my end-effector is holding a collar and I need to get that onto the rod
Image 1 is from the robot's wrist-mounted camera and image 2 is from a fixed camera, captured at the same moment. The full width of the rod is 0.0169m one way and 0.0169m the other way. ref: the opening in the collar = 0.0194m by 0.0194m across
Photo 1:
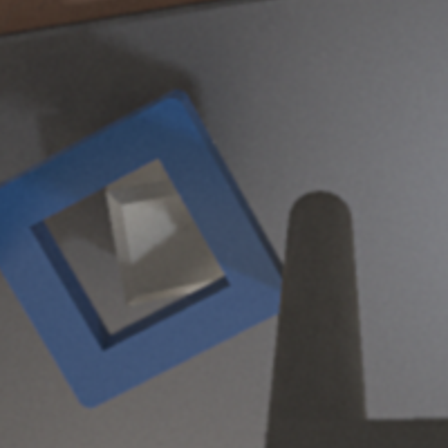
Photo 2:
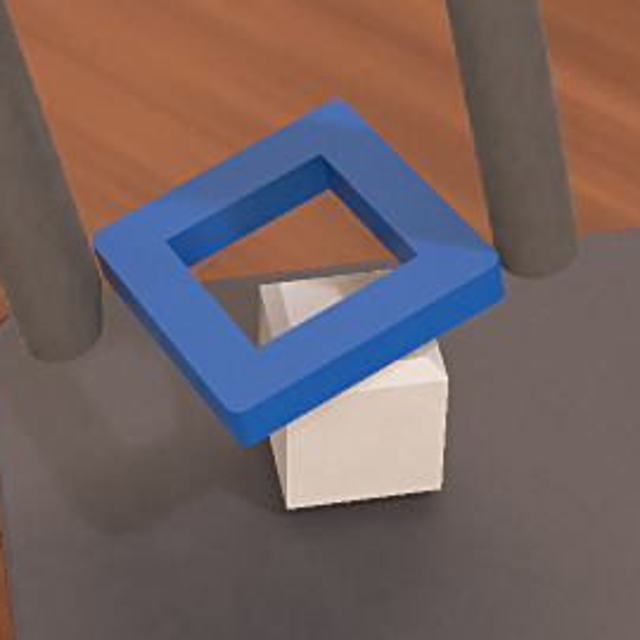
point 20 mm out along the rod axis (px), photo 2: (356, 180)
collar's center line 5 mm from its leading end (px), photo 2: (290, 250)
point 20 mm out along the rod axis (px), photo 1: (186, 293)
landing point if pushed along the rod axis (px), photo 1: (136, 232)
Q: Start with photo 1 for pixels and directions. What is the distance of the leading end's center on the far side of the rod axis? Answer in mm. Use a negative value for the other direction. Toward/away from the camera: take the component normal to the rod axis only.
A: -2.2
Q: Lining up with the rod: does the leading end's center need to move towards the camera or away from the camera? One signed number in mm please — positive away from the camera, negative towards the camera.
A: 2.2
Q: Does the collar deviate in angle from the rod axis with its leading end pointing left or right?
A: right
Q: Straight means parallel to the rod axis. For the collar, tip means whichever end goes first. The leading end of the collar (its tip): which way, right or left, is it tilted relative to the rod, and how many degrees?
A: Right, 11°
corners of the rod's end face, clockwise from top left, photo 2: (279, 283), (401, 268), (427, 357), (301, 373)
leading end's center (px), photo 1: (137, 242)
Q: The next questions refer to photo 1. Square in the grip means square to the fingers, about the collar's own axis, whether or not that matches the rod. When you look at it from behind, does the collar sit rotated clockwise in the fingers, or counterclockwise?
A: counterclockwise
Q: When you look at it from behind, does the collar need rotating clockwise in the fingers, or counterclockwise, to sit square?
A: clockwise
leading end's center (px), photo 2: (299, 283)
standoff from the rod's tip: 4.0 mm
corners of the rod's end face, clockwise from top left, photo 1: (121, 205), (216, 187), (230, 276), (137, 295)
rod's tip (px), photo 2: (352, 319)
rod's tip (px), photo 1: (176, 241)
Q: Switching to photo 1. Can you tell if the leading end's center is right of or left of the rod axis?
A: left
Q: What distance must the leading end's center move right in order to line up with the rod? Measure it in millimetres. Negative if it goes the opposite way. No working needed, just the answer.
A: 5.3
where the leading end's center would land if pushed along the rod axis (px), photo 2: (298, 309)
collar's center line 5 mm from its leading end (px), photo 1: (130, 255)
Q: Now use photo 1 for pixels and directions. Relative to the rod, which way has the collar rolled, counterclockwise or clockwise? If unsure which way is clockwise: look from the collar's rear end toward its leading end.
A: counterclockwise
